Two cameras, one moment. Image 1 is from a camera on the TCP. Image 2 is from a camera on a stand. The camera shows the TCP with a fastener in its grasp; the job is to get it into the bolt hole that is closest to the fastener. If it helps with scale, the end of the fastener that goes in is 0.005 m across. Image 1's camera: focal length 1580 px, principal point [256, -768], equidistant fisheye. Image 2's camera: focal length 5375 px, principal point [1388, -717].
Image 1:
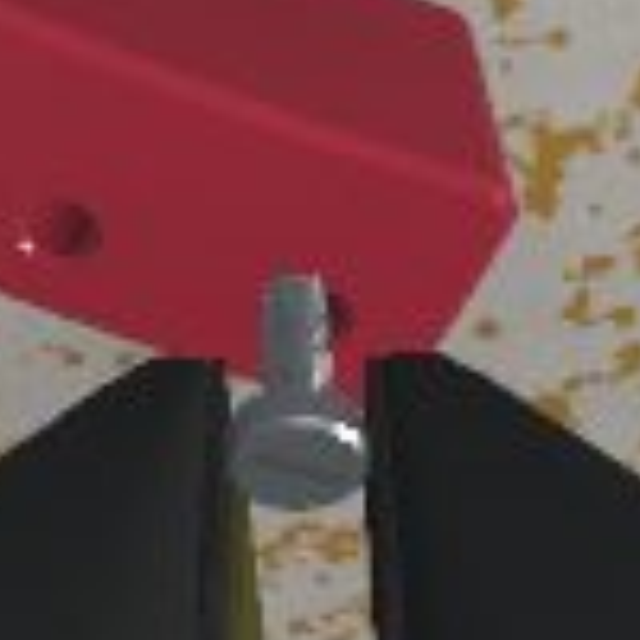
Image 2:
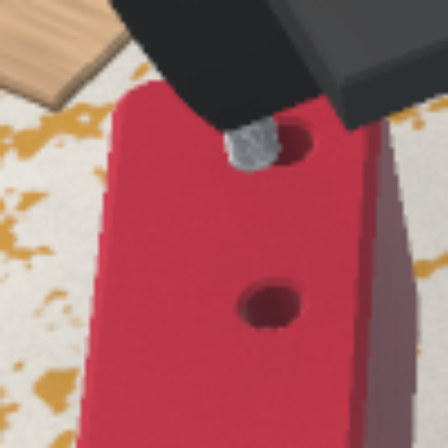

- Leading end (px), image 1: [294, 295]
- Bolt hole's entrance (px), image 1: [312, 319]
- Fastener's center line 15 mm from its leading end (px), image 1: [296, 415]
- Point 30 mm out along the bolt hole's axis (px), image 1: [320, 581]
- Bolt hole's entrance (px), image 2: [284, 141]
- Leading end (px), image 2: [254, 154]
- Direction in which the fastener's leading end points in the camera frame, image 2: [0.01, 0.80, 0.60]
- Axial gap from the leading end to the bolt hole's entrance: 1 mm
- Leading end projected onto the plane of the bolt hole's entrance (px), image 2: [255, 163]
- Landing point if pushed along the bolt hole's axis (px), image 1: [294, 287]
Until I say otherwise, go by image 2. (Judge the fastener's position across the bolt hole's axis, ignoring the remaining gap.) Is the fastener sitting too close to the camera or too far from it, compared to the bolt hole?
Too close
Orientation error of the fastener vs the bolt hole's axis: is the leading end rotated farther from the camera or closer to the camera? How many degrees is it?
Hard to tell from this view: probably between 25.0° closer and 4.0° farther. A closer look or another angle would help.
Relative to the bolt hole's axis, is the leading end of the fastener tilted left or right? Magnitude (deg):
Can't tell exactly from this view: probably between 19.0° left and 10.0° right. A closer look or another angle would help.
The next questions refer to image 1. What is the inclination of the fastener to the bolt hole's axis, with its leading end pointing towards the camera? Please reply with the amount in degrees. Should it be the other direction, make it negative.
0.0
